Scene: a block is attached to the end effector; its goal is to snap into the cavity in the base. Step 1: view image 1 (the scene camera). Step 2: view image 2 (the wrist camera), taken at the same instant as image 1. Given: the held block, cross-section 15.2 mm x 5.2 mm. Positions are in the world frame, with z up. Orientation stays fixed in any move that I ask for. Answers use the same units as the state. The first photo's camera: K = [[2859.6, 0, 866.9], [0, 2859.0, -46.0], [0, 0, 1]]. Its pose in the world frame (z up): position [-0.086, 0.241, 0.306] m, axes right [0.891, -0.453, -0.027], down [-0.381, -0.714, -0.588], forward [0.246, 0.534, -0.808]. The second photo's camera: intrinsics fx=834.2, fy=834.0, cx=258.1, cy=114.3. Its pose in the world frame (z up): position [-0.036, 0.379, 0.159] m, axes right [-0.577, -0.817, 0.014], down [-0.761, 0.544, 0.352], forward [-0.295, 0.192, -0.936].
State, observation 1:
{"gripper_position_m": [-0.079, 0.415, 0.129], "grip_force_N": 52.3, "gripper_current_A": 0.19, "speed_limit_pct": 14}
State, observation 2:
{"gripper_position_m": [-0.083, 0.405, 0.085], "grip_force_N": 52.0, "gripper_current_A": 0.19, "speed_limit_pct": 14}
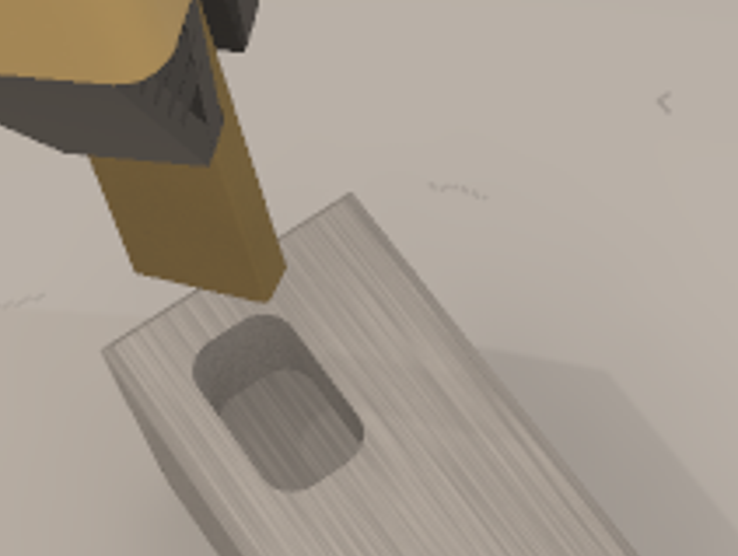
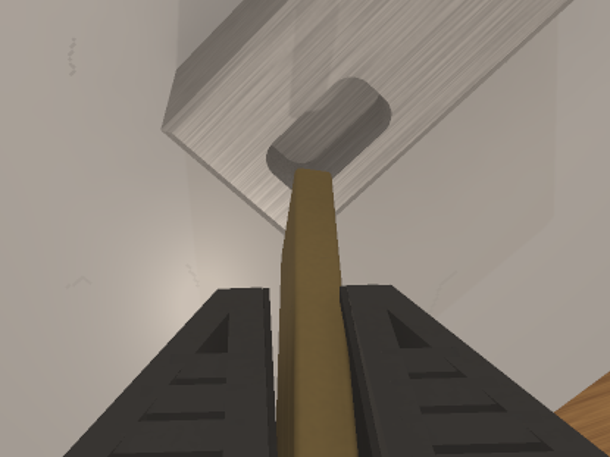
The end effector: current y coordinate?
0.405 m
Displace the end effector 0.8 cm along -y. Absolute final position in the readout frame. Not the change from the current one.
[-0.083, 0.397, 0.085]
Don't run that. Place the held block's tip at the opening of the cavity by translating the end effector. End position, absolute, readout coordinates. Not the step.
[-0.082, 0.398, 0.067]
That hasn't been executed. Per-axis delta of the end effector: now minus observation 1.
[-0.004, -0.010, -0.044]
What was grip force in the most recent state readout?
52.0 N
